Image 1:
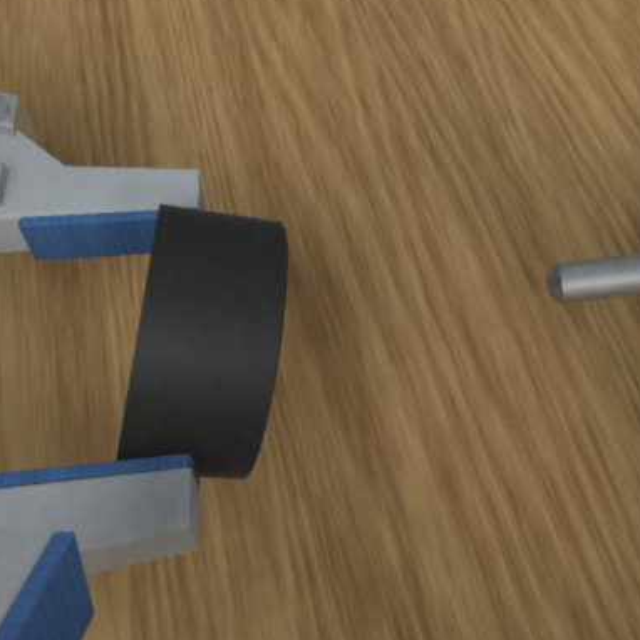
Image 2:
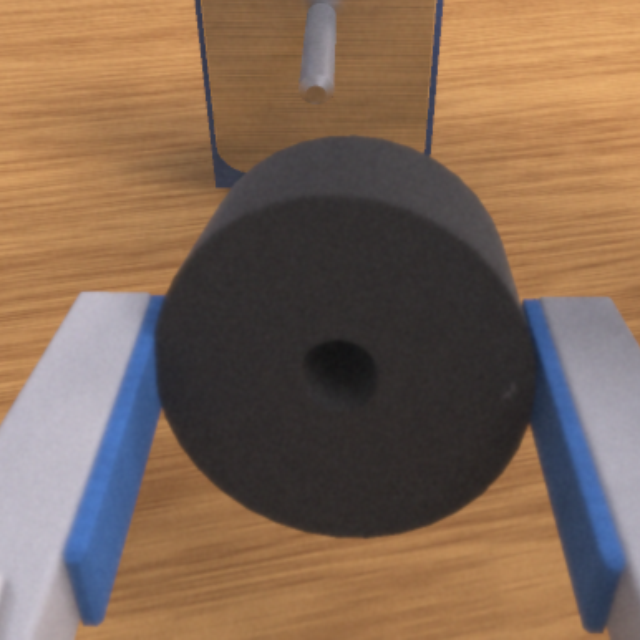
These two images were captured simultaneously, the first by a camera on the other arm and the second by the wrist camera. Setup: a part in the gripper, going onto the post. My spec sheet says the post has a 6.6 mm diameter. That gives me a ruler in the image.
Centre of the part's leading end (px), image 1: (262, 347)
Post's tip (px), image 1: (548, 284)
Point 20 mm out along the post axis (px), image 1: (426, 299)
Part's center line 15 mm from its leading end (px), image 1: (156, 336)
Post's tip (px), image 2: (315, 94)
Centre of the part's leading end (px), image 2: (352, 280)
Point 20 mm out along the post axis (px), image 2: (310, 164)
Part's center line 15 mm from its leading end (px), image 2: (341, 359)
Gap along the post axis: 45.3 mm
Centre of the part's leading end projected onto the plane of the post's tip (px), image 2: (350, 82)
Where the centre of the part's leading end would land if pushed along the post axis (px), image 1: (559, 310)

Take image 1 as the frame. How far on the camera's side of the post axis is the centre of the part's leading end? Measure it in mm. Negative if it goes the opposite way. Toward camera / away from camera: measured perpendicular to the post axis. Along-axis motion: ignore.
5.4

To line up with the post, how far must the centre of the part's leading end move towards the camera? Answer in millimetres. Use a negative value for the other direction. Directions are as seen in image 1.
-5.4

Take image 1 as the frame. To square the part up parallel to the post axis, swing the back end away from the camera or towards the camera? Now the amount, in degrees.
Away, 14 degrees

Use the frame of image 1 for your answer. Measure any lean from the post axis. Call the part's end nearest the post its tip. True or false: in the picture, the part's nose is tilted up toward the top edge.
False

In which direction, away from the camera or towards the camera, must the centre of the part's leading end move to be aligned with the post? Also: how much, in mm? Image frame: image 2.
Away, 2.8 mm

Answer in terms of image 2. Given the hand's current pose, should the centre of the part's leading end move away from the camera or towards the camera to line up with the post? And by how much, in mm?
Away, 2.8 mm
